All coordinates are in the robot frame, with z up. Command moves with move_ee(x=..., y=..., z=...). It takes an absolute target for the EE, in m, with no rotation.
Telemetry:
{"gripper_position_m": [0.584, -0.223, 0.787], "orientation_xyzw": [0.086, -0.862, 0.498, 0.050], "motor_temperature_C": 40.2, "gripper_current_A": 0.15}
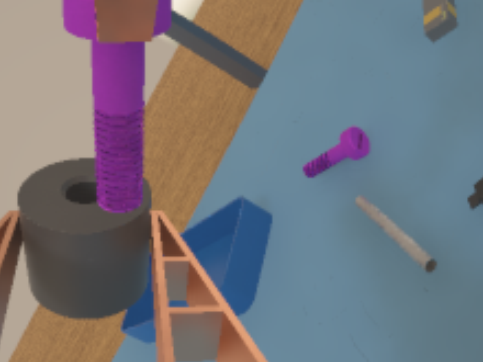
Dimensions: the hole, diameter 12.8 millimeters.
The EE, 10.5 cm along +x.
move_ee(x=0.689, y=-0.223, z=0.787)
